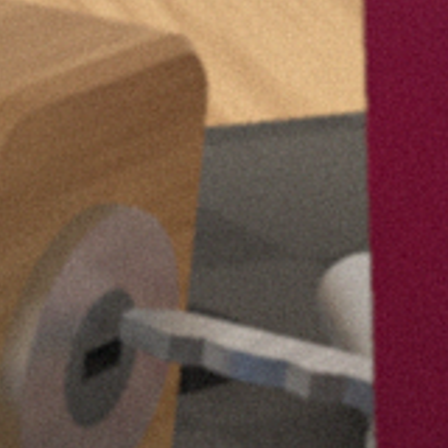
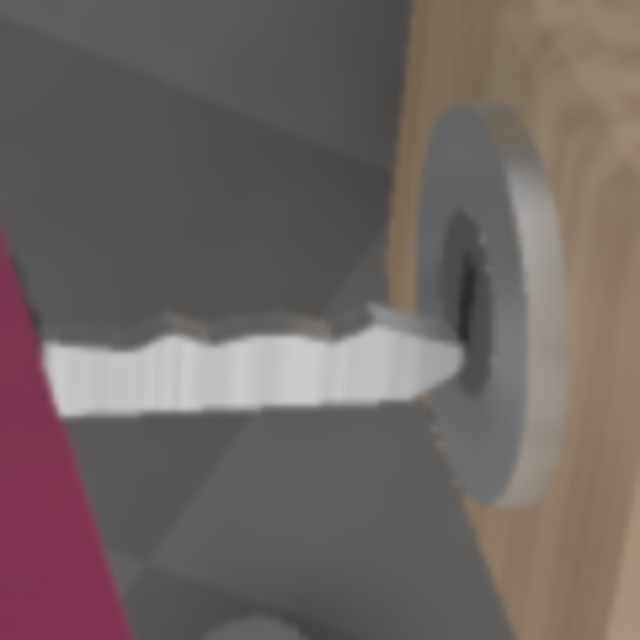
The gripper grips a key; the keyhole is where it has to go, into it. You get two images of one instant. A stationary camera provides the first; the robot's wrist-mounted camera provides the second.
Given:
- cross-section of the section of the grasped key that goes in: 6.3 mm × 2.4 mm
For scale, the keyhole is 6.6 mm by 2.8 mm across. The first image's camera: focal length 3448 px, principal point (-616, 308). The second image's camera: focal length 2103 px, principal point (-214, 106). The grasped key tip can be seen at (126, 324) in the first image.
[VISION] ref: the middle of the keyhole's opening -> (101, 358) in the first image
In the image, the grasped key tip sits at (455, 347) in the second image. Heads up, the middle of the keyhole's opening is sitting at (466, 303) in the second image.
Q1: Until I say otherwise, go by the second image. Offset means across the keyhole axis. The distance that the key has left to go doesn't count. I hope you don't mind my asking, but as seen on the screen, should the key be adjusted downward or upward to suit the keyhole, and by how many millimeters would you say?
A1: Upward, 3 mm
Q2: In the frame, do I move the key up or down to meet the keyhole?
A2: up
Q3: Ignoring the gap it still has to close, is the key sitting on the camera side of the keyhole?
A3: Yes
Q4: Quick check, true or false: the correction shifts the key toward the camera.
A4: False
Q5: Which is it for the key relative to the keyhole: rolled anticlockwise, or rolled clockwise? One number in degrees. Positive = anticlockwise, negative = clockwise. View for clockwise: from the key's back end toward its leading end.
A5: 0
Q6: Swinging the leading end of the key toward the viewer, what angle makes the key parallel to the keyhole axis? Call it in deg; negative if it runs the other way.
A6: 0
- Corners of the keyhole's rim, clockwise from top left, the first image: (83, 352), (123, 333), (119, 364), (80, 383)
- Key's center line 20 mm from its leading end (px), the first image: (345, 380)
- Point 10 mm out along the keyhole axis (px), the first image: (207, 387)
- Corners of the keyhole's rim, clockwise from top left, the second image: (466, 249), (478, 273), (466, 356), (456, 331)
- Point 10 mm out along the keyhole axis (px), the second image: (311, 308)
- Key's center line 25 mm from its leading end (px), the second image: (64, 365)
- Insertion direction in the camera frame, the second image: [1.00, -0.04, -0.04]
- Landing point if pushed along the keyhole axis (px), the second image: (477, 346)
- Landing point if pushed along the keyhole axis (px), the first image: (112, 320)
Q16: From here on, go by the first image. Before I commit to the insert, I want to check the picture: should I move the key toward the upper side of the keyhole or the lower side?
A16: Move it toward the lower side in the picture.
